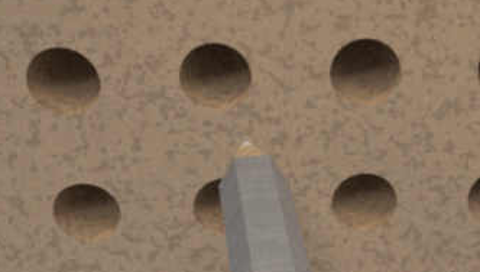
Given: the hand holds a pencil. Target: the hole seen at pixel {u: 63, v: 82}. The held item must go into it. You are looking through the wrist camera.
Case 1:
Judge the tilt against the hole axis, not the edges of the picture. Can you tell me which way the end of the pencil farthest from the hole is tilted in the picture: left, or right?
Right
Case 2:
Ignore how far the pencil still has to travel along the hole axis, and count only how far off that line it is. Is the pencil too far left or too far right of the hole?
right
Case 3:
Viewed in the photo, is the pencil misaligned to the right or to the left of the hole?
Right
